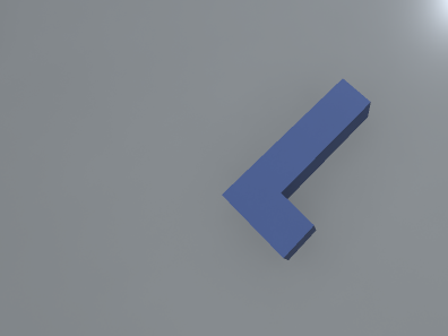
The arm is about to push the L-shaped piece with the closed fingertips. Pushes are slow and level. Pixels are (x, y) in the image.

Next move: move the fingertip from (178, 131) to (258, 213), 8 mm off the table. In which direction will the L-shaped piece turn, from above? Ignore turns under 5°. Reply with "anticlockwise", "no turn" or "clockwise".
anticlockwise
